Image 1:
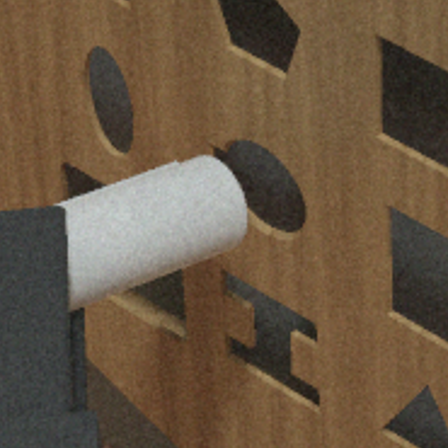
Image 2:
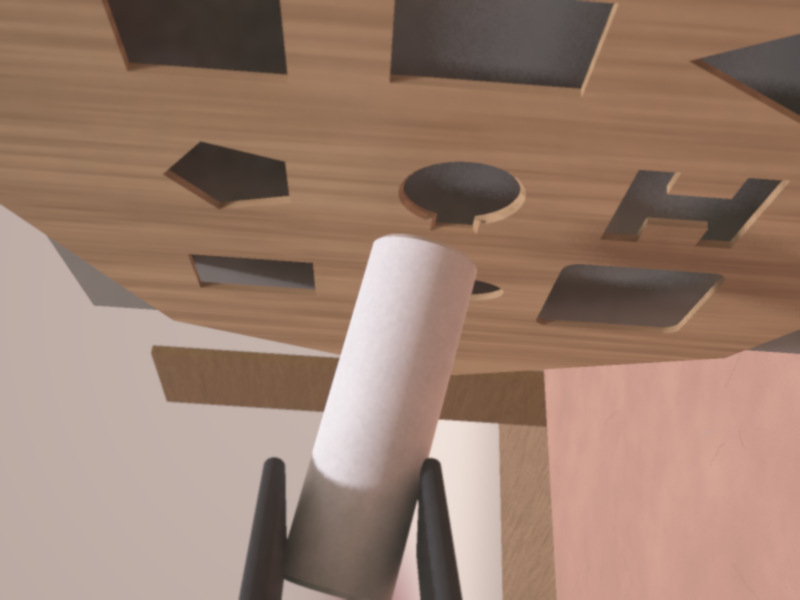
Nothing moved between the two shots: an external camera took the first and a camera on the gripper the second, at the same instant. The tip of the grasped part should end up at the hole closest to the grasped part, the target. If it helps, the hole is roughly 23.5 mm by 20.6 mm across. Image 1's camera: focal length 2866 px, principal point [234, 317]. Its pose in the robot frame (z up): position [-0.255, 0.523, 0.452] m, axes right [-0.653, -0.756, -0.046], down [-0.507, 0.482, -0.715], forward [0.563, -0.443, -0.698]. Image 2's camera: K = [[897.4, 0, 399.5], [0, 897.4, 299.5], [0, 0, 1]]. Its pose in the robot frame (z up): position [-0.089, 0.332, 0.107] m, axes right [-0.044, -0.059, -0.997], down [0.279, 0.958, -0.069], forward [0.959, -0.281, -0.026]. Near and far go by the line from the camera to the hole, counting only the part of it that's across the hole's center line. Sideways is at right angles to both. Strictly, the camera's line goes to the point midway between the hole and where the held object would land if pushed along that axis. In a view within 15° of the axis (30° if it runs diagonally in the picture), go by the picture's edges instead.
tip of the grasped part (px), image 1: [219, 201]
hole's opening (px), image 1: [262, 189]
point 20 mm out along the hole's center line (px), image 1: [189, 245]
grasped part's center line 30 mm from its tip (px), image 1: [89, 250]
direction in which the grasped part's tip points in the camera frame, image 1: [0.77, -0.31, 0.56]
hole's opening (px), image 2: [461, 195]
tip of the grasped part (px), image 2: [426, 253]
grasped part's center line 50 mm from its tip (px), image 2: [344, 550]
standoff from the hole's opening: 12.0 mm
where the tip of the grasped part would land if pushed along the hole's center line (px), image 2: [429, 192]
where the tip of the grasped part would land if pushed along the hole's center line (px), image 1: [262, 167]
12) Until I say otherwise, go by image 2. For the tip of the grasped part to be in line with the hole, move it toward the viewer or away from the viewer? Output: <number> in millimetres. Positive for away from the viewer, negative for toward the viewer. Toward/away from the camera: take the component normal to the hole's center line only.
0.9
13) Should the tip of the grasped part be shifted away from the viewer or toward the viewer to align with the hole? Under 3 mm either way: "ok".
ok
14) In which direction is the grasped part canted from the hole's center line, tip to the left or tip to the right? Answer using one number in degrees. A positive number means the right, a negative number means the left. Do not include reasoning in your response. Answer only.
12.3
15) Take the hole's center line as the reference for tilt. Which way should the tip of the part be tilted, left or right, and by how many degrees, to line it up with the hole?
Left, 12.3 degrees
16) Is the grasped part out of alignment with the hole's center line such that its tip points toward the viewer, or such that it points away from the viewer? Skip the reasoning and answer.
toward
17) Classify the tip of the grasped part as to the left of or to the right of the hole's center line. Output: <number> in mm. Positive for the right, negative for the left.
-5.7
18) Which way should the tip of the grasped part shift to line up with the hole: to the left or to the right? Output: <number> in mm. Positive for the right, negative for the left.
5.7
